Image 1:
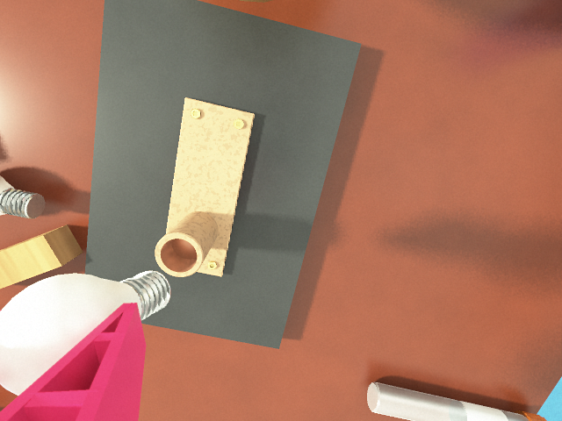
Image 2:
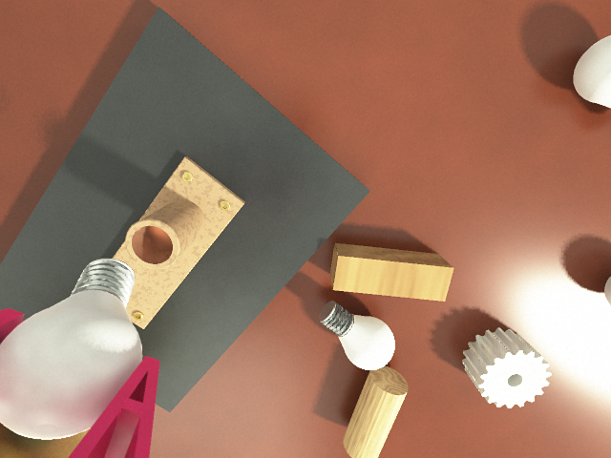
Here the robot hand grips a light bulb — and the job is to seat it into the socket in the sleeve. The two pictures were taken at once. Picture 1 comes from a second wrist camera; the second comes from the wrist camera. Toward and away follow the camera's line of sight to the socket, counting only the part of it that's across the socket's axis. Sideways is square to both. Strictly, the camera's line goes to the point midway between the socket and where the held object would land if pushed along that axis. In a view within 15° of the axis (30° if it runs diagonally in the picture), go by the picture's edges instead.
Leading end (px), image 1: (155, 289)
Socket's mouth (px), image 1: (178, 255)
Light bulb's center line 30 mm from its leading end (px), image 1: (49, 340)
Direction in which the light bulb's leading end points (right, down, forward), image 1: [0.30, -0.09, 0.95]
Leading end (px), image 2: (110, 274)
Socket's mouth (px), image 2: (152, 245)
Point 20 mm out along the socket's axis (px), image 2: (119, 270)
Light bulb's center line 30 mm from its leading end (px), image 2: (65, 382)
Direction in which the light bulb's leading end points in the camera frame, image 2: [-0.21, -0.55, 0.81]
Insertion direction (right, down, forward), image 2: [-0.01, -0.29, 0.96]
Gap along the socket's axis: 23.6 mm
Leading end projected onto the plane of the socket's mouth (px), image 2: (151, 243)
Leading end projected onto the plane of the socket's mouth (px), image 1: (180, 256)

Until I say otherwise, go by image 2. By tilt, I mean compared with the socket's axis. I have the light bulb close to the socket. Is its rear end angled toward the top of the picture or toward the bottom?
Bottom

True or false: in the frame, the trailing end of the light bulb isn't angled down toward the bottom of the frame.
False
